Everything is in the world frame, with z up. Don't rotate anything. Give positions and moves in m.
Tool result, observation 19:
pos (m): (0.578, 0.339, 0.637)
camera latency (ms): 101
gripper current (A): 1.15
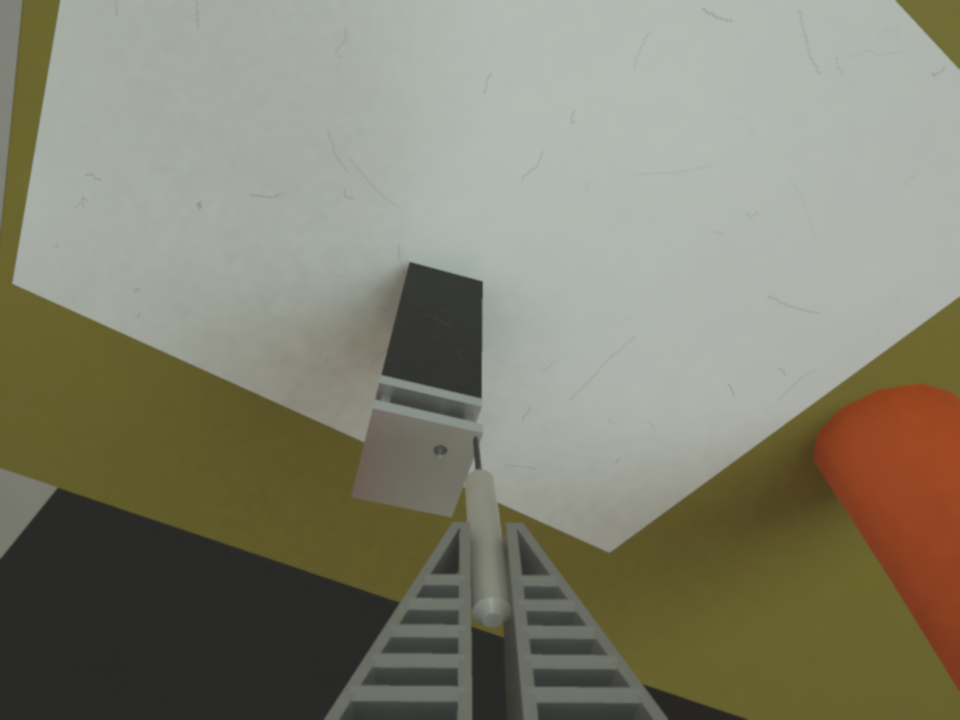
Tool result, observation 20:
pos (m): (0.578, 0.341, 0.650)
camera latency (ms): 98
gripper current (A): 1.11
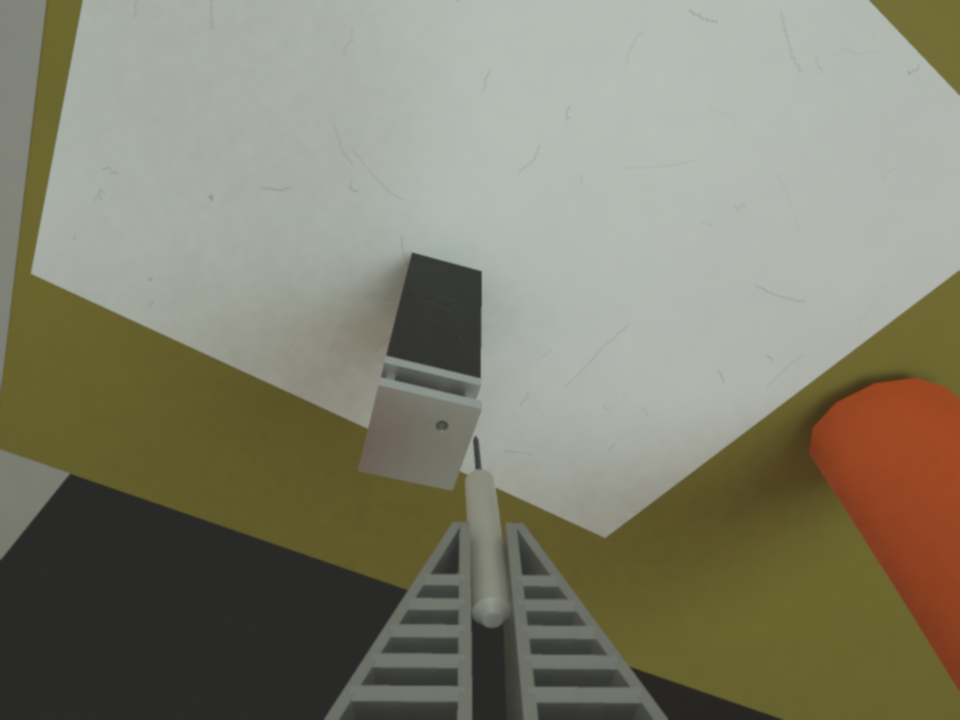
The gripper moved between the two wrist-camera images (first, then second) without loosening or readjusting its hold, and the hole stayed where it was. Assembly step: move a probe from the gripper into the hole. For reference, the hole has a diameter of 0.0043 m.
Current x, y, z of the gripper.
(0.578, 0.341, 0.650)

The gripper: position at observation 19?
(0.578, 0.339, 0.637)

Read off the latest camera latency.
98 ms
